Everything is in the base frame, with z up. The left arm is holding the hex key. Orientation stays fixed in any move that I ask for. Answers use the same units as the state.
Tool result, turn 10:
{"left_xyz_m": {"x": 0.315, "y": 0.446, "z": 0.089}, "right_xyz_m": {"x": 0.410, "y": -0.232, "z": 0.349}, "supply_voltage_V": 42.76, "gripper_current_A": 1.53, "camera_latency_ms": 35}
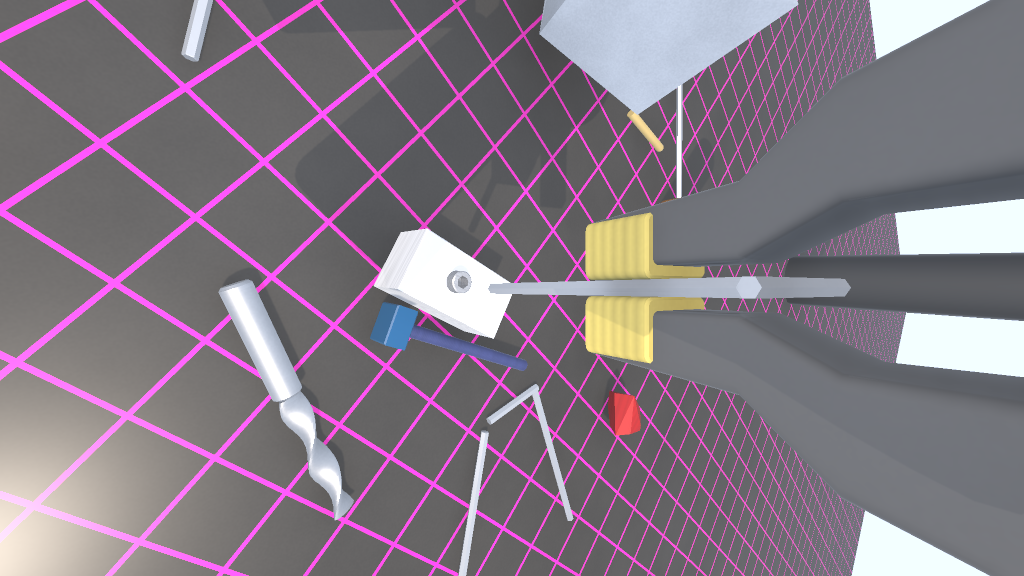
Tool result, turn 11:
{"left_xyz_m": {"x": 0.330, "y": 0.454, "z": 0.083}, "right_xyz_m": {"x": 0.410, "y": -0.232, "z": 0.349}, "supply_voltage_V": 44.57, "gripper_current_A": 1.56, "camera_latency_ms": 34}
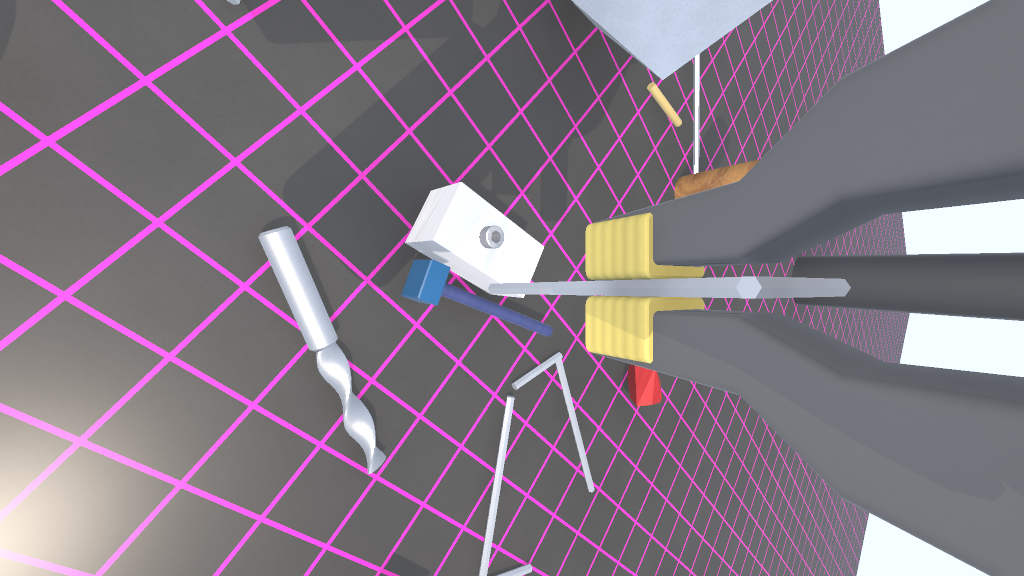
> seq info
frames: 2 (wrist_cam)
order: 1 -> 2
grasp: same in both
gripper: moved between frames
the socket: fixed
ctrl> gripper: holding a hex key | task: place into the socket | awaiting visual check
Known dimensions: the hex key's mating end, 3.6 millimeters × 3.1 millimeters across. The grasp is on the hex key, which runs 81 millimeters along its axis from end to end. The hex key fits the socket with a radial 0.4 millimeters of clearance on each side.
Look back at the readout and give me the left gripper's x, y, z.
{"x": 0.330, "y": 0.454, "z": 0.083}
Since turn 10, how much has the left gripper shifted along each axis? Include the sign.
{"x": 0.015, "y": 0.008, "z": -0.006}
